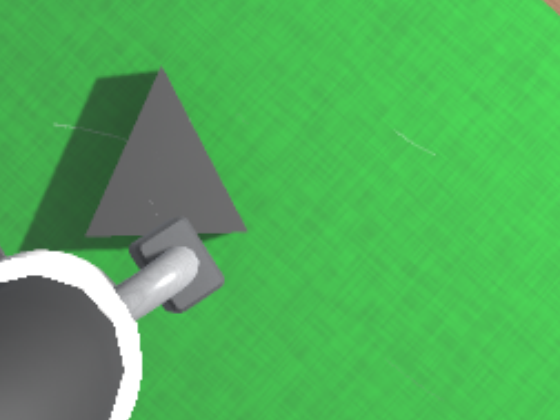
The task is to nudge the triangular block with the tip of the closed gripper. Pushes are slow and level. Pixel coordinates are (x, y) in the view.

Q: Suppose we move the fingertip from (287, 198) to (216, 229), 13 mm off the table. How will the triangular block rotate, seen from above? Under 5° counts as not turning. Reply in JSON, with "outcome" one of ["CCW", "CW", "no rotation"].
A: {"outcome": "CW"}
